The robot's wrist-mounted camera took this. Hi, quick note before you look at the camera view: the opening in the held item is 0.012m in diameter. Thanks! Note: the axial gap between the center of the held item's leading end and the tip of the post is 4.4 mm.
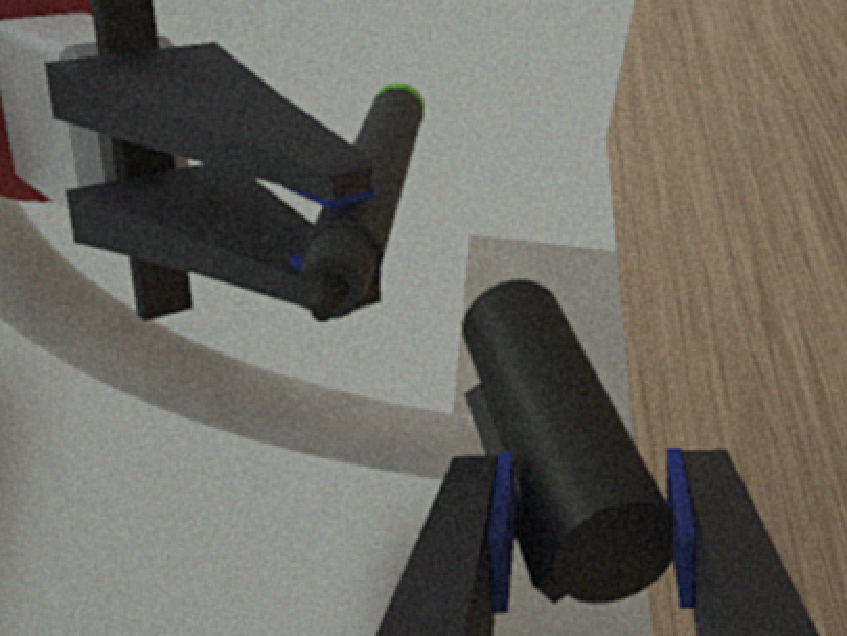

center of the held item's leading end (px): (511, 321)
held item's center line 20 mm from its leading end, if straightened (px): (513, 391)
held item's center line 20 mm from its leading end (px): (552, 411)
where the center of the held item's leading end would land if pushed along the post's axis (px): (510, 308)
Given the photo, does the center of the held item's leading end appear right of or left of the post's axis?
right
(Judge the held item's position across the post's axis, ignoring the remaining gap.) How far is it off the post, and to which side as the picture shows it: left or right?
25.6 mm to the right
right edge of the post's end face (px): (333, 313)
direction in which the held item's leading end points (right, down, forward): [-0.30, -0.46, 0.84]
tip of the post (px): (322, 311)
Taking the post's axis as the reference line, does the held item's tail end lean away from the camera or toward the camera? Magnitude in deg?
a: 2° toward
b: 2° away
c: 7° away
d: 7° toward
c
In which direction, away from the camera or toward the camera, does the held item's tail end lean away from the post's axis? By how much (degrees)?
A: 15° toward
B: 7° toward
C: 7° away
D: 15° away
C
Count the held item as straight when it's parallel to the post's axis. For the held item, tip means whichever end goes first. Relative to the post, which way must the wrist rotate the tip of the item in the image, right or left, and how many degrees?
Right, 15 degrees
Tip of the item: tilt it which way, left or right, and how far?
15° to the right
